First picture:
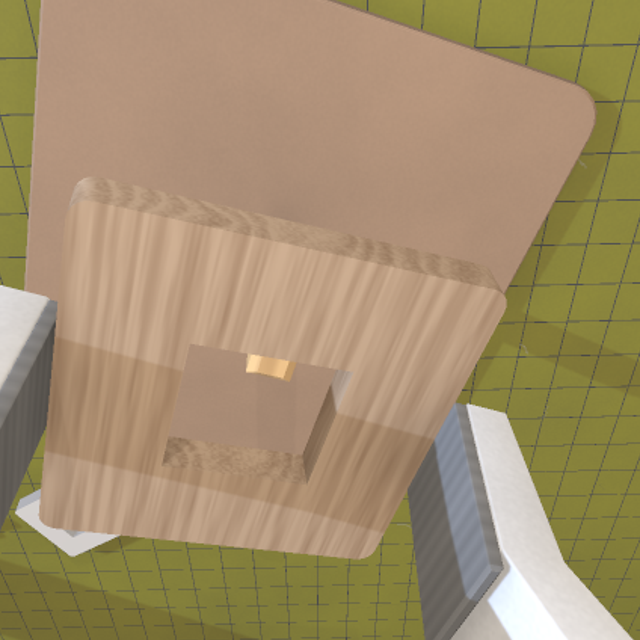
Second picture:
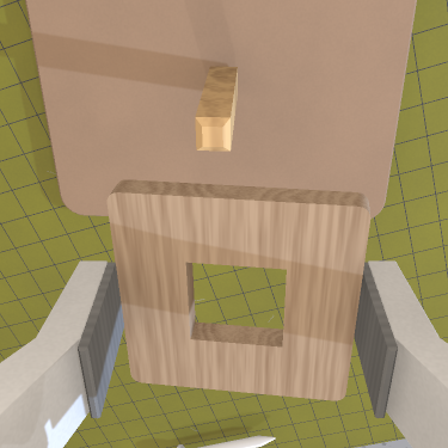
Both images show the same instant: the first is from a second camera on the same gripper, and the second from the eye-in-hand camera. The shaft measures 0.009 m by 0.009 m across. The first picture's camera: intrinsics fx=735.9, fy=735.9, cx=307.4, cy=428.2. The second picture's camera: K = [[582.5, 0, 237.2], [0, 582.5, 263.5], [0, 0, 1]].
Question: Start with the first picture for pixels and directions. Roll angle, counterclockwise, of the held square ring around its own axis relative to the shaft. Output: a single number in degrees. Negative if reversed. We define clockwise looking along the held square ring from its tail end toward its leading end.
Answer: 0
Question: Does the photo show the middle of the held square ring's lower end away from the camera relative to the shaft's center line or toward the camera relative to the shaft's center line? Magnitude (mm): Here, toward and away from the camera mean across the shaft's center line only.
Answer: toward, 22 mm
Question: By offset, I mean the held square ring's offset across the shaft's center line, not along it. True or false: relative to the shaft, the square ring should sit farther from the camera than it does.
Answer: True
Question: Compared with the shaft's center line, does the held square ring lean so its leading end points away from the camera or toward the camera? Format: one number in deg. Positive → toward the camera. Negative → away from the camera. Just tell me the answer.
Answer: 1
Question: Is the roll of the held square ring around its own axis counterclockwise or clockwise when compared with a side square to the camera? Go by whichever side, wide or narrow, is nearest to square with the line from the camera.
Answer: clockwise
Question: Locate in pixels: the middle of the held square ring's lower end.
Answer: [251, 391]
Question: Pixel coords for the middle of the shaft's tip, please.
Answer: [273, 364]
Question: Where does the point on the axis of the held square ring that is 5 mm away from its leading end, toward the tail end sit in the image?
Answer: [253, 415]
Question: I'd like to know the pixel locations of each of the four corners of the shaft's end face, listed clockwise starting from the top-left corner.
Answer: [263, 350], [290, 357], [283, 378], [257, 372]
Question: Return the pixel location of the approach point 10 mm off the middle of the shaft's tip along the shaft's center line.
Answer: [272, 397]
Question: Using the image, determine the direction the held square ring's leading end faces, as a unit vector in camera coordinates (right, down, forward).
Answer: [-0.11, -0.67, 0.74]
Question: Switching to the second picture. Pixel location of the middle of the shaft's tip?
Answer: [212, 136]
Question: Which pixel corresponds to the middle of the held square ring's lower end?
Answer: [239, 289]
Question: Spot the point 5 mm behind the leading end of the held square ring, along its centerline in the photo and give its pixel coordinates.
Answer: [236, 303]
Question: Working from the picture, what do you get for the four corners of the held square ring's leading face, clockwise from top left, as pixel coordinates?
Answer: [115, 178], [370, 192], [344, 382], [138, 364]
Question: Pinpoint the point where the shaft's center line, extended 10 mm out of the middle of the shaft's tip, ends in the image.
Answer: [209, 151]
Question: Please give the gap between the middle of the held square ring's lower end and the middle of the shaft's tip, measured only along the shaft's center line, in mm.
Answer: 37 mm
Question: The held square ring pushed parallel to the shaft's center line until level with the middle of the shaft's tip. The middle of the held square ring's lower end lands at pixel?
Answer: [244, 211]
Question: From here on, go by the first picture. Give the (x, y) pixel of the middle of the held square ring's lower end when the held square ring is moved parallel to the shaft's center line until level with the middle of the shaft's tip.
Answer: [259, 259]
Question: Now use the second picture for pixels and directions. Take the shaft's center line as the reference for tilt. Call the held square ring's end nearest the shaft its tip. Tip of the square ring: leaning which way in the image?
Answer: Right
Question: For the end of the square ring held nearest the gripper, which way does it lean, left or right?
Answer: left
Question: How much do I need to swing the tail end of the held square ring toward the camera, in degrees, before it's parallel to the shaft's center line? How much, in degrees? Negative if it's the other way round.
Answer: 1
